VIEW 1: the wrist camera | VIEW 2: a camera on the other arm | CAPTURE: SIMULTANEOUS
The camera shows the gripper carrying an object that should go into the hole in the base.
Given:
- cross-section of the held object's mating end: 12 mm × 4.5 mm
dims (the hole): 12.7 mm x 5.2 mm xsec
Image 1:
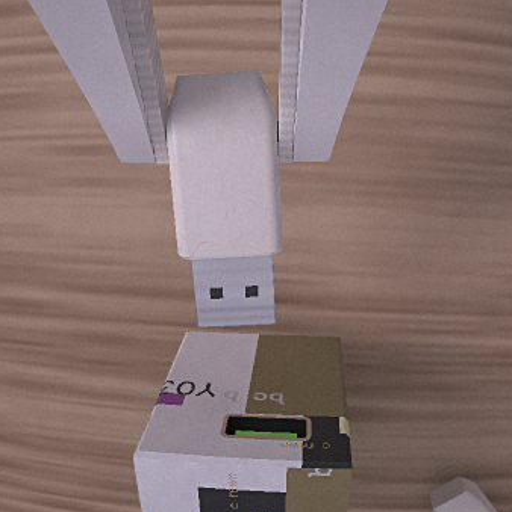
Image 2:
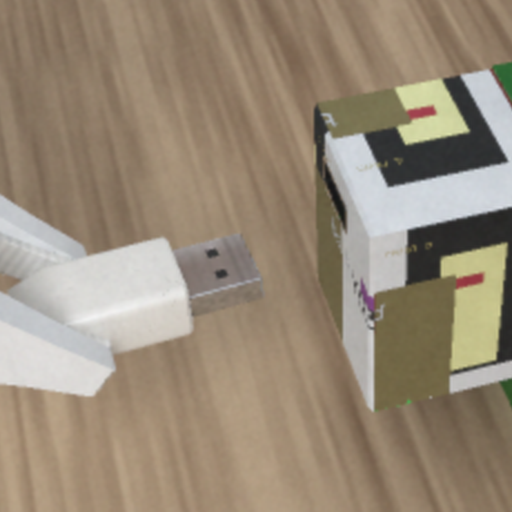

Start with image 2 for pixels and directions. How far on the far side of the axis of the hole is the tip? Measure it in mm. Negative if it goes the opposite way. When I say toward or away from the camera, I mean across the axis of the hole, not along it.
1.2
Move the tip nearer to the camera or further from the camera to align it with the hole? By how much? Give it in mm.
1.2 mm nearer
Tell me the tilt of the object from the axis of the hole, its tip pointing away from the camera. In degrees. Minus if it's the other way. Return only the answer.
2
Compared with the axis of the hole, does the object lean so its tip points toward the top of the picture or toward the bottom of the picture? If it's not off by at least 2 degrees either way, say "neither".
Up
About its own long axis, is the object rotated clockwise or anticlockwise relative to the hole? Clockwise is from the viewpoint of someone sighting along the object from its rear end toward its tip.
Anticlockwise
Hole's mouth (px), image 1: (266, 427)
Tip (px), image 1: (237, 320)
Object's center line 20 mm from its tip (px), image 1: (227, 195)
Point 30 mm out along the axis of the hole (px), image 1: (267, 246)
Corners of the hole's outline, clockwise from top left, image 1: (228, 415), (307, 419), (306, 438), (224, 434)
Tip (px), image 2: (252, 264)
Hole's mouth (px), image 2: (335, 194)
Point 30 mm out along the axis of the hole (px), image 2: (152, 232)
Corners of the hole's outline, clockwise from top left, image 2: (324, 158), (346, 209), (346, 232), (324, 181)
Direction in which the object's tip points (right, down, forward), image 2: [0.93, -0.24, 0.28]
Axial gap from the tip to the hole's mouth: 15.4 mm
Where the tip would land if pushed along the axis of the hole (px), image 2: (344, 244)
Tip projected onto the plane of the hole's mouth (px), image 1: (239, 402)
